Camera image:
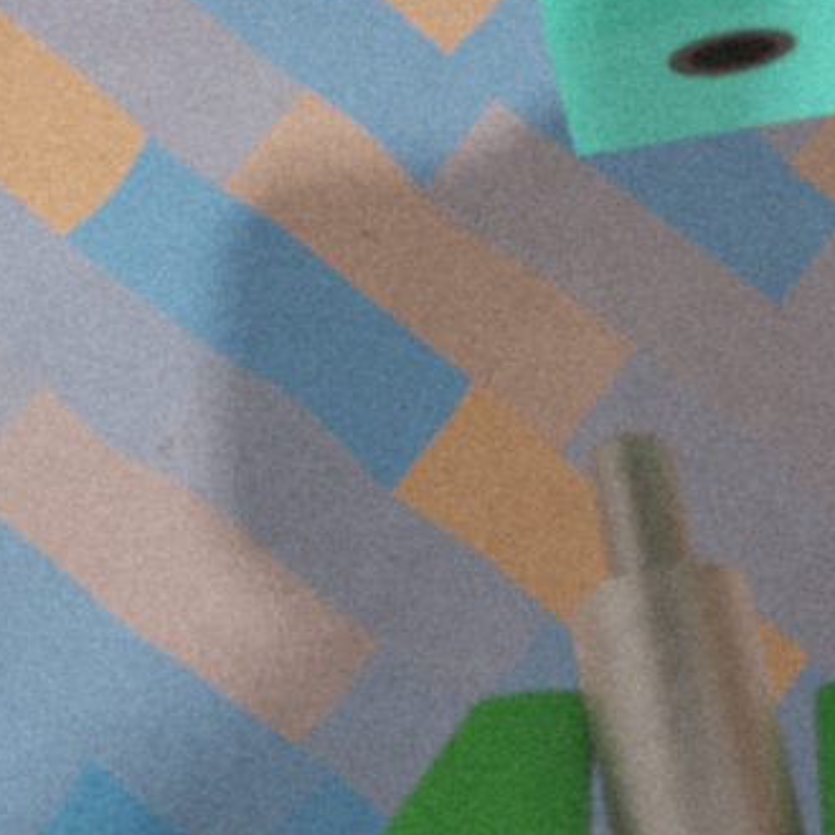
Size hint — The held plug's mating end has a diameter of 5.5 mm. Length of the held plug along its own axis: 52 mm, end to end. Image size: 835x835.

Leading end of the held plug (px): (627, 444)
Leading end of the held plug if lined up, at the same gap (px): (797, 415)

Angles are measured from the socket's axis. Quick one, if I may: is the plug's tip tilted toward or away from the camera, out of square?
Away

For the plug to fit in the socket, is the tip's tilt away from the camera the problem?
Yes
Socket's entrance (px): (732, 52)
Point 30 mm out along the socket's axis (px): (812, 498)
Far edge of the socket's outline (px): (733, 67)
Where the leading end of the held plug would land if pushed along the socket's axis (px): (567, 80)
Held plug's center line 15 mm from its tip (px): (672, 662)
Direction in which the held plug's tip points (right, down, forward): [-0.19, -0.87, 0.45]

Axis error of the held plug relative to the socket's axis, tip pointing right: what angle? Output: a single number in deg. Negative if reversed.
-3

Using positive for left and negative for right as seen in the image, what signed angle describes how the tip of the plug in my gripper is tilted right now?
3°
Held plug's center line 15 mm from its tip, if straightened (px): (665, 677)
